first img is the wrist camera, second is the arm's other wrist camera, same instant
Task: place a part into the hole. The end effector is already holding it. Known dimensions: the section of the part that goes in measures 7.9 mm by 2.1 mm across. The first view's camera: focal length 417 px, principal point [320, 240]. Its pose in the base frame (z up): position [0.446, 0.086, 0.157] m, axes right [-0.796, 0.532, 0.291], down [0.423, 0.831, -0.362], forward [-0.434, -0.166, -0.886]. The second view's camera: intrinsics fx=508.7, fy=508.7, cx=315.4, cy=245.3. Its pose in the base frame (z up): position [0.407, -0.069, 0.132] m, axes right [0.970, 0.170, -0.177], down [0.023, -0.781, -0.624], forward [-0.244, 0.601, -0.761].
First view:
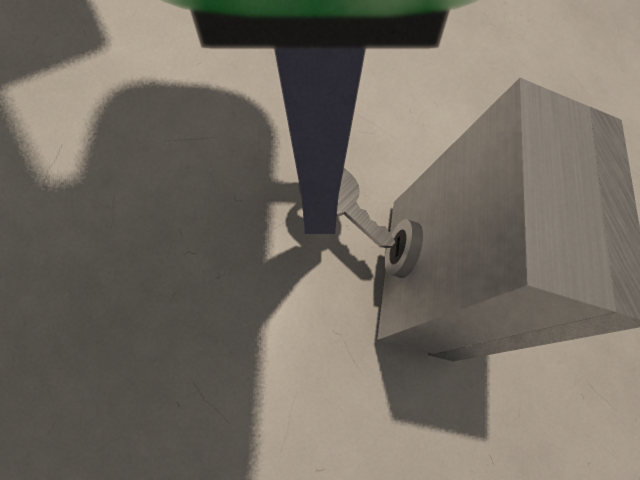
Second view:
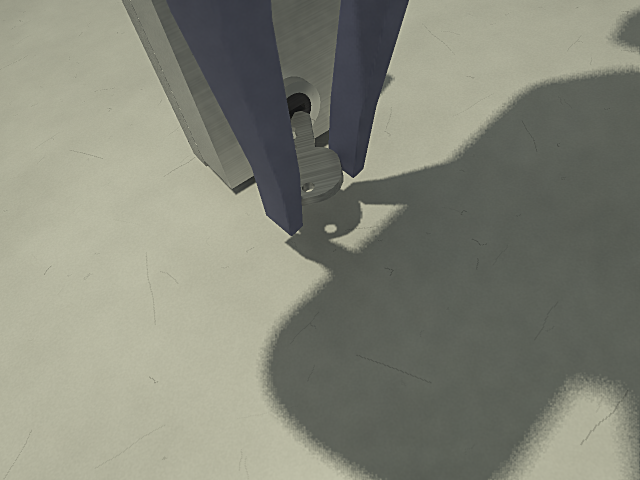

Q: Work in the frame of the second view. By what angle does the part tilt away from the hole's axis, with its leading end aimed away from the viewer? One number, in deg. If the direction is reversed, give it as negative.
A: 16

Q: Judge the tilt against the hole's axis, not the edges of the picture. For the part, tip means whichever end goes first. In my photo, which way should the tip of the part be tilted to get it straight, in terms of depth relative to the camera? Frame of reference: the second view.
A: Toward the camera

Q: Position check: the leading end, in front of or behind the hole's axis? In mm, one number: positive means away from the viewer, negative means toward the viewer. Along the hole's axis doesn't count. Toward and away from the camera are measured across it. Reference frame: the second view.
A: 0

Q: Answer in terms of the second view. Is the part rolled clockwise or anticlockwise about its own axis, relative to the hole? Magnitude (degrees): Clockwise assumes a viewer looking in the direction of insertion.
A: 3 degrees anticlockwise

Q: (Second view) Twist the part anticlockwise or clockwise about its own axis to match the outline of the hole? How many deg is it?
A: 3 degrees clockwise
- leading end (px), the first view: [392, 245]
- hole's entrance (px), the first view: [397, 246]
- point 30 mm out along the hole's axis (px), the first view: [323, 224]
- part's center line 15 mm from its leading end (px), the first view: [363, 218]
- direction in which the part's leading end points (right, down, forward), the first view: [0.74, 0.68, -0.06]
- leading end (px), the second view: [298, 114]
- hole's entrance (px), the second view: [295, 111]
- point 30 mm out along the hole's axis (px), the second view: [346, 148]
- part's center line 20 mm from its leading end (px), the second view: [303, 150]
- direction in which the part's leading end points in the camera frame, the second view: [-0.11, -0.77, 0.63]
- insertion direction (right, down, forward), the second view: [-0.58, -0.56, 0.59]
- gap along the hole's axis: 2 mm
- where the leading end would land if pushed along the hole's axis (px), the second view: [295, 111]
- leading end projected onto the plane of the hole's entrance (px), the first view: [397, 246]

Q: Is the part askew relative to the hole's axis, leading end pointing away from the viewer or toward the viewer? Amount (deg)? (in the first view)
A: 16 degrees toward

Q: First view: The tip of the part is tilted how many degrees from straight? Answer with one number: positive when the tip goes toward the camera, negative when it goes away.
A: +16°
